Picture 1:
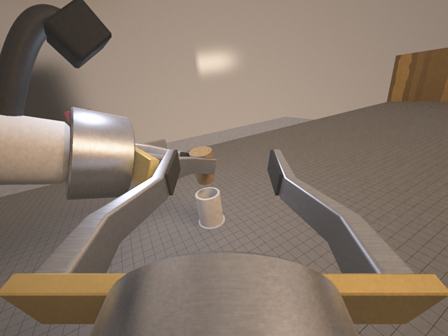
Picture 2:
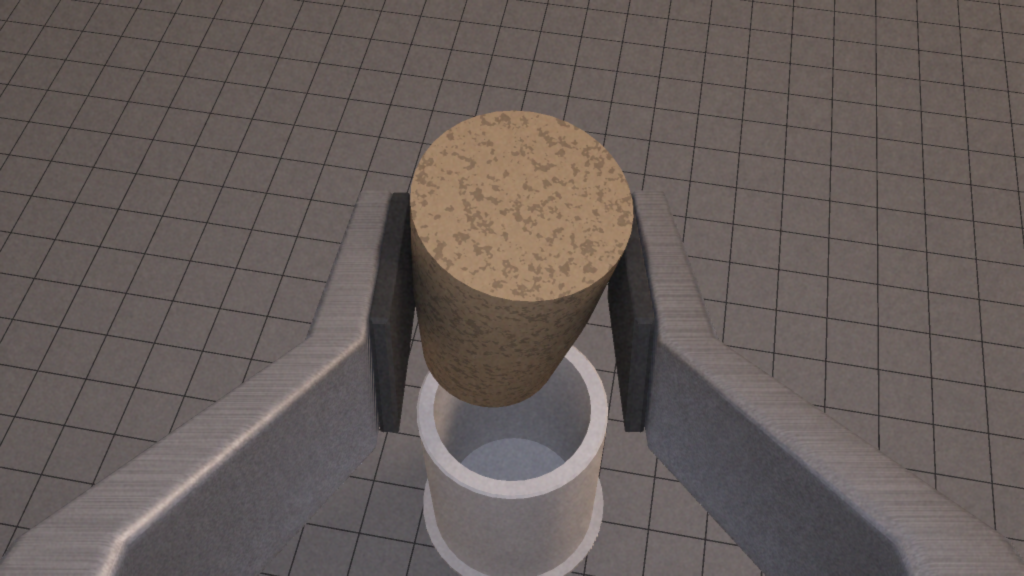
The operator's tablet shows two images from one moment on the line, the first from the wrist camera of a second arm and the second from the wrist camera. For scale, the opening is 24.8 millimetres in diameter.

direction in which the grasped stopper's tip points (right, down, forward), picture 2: [-0.11, 0.46, 0.88]
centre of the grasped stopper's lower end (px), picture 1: [205, 180]
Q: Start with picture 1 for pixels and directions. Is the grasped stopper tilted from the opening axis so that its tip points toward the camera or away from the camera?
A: away
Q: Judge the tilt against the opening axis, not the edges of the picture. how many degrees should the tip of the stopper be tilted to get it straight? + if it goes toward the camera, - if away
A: +8.5°
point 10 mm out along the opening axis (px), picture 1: [206, 185]
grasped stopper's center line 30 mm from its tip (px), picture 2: [514, 239]
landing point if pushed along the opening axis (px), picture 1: [207, 191]
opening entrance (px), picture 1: [207, 193]
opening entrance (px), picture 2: [512, 406]
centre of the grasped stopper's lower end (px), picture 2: [490, 343]
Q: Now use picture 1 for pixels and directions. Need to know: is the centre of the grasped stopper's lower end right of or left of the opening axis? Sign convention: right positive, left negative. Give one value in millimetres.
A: 0.6
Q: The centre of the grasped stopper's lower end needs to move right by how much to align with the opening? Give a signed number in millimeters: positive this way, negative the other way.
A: -0.6
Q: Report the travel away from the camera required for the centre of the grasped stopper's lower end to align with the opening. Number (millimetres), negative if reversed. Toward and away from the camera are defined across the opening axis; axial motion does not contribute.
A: -3.9
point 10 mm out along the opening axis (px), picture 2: [511, 376]
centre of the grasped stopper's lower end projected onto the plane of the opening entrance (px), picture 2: [492, 392]
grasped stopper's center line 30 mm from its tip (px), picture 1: [201, 158]
